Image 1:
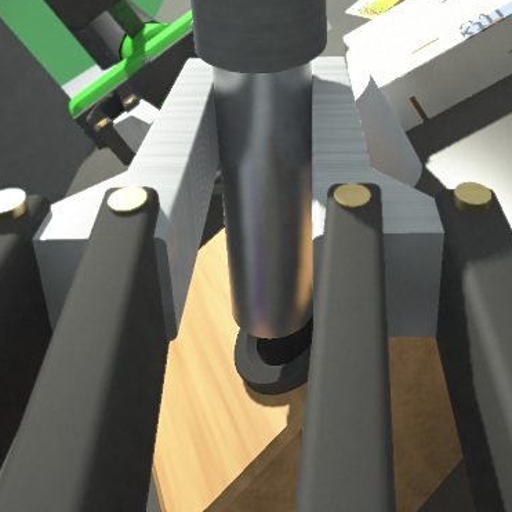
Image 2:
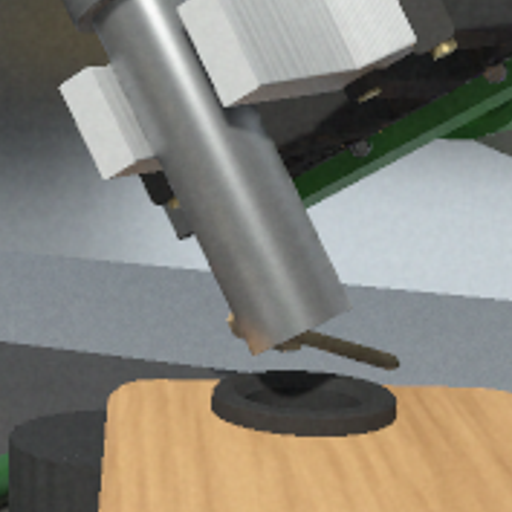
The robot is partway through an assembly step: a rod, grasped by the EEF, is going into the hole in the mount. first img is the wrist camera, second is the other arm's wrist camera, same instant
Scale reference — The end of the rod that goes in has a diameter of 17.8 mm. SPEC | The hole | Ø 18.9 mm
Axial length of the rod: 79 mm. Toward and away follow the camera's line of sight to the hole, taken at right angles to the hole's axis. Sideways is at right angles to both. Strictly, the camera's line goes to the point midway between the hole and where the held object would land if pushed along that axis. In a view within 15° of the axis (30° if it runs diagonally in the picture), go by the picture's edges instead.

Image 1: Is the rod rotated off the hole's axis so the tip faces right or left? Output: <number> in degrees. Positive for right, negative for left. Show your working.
Tip at (273, 303)
50 mm back along its center line: (263, 95)
If it were straight, that would be at (126, 131)
The difference has a component of 123.0 px right
At about 5.53 px/mm, that's 123.0 / 5.53 = 22.2 mm
Its tail end leans asin(22.2 / 50) = 26° that way, so its tip points left
Answer: -26
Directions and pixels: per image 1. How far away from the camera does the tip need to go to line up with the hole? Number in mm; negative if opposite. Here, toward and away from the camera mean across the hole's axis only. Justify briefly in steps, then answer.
Image 1: tip at (273, 303), hole at (287, 320)
Image 2: tip at (303, 332), hole at (303, 391)
Let g be the gap along the axis, d the offset away from image 1's camera, and s the offset to the right in image 1
s ≈ 0.0 mm
In image 1 it looks 4.5 mm out along the axis: 0.8 g + 0.6 d = 4.5
In image 2 it looks 9.5 mm out along the axis: 0.97 g - 0.24 d - 0.04 s = 9.5
Solving: g = 8.8 mm, d = -4.2 mm
Answer: +4.2
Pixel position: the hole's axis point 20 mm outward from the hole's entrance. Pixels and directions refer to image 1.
(236, 261)
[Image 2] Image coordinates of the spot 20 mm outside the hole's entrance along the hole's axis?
(311, 268)
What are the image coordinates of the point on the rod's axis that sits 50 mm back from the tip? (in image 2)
(168, 53)
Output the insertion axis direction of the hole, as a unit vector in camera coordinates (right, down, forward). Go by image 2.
[-0.02, 0.96, 0.29]
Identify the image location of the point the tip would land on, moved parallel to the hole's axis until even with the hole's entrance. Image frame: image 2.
(299, 385)
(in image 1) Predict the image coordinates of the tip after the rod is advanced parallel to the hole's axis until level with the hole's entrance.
(295, 329)
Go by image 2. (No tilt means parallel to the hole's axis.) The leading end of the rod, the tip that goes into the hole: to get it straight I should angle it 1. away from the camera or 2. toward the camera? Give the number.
1
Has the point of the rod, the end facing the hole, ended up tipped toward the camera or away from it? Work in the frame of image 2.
Toward the camera
